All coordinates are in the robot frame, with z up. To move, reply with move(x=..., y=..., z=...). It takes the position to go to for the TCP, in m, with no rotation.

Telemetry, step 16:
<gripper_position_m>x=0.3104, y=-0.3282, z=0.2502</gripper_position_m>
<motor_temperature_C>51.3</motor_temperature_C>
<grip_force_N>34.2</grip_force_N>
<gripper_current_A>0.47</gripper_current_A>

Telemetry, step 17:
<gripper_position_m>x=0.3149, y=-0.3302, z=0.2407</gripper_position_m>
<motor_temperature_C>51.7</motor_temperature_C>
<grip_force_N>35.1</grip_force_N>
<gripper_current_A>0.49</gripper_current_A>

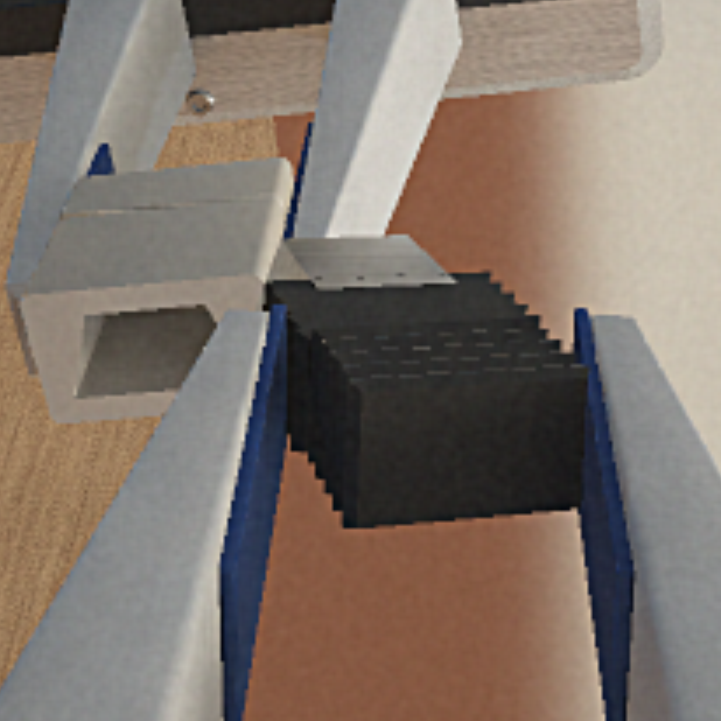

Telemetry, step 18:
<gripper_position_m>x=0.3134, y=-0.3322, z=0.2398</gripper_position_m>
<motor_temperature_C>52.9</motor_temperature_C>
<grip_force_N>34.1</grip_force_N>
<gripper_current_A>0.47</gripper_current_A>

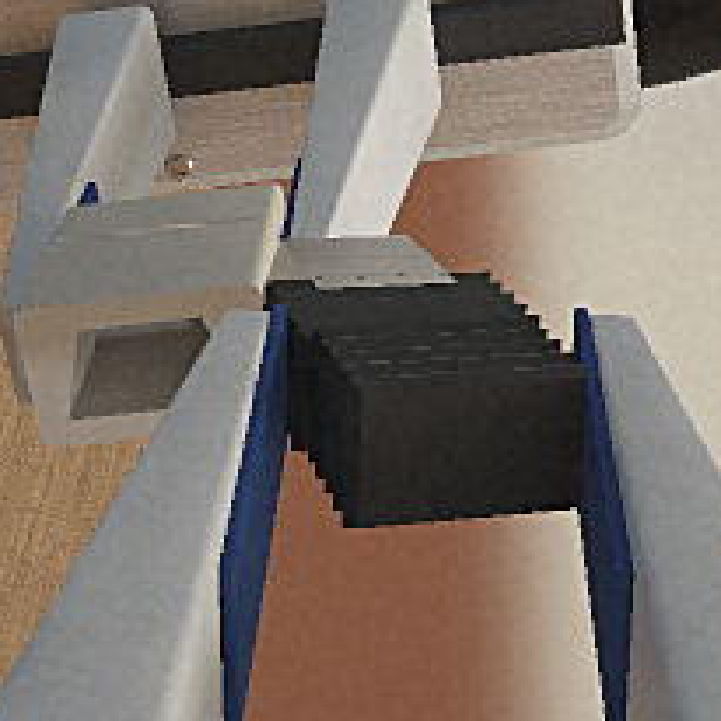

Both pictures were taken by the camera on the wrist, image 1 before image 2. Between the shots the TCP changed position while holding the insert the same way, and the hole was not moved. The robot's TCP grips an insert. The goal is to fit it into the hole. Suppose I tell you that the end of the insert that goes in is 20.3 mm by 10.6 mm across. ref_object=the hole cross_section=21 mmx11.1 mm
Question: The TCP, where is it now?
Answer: x=0.3134, y=-0.3322, z=0.2398
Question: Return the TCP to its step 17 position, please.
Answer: move(x=0.3149, y=-0.3302, z=0.2407)
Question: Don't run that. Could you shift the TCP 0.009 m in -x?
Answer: move(x=0.3044, y=-0.3322, z=0.2398)
